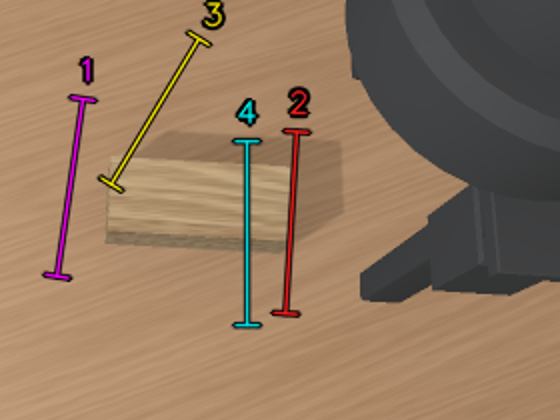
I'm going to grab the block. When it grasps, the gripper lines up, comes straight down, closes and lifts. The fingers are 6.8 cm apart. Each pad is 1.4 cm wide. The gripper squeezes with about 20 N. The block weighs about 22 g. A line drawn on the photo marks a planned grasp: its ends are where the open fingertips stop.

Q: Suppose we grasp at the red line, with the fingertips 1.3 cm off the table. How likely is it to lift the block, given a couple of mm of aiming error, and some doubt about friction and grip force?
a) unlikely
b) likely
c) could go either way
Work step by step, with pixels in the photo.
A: Open fingertips: [285, 313] and [296, 131]
Way in: clear.
The fingers overlap it by 0.7 cm from their tips.
Width at the pads: 2.7 cm
Once gripped, the pads press on it head-on.
Weight: about 22 g
Center of mass: [196, 205], 3.1 cm horizontally from the middle of where it's gripped
The pads can hold that.
Answer: b
